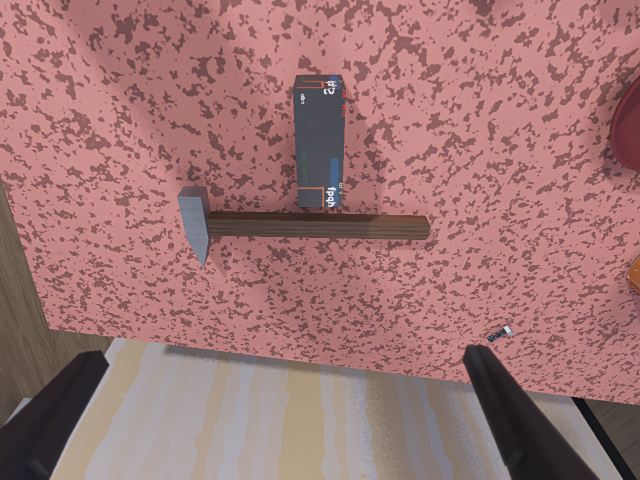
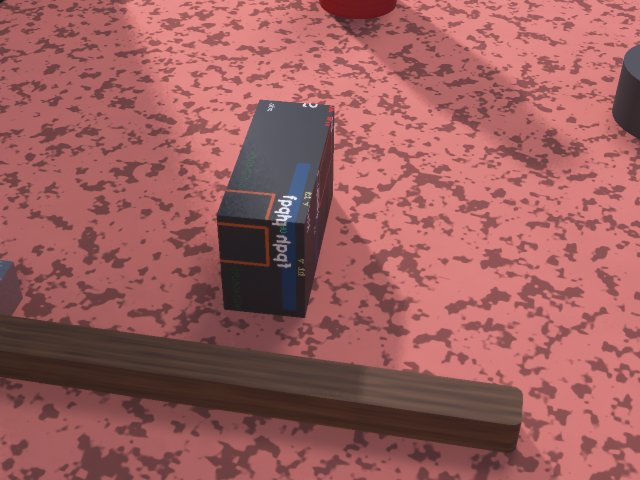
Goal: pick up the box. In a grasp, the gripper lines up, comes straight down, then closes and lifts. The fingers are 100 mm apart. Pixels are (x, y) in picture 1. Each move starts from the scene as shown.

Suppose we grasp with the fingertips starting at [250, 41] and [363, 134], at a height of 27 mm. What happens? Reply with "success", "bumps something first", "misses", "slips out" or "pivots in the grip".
slips out

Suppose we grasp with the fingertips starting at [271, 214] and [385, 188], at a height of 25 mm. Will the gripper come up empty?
Yes

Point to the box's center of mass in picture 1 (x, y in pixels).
[319, 141]

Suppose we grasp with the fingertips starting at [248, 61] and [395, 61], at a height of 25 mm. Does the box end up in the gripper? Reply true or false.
false

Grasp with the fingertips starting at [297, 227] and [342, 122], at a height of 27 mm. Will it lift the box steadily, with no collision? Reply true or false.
false
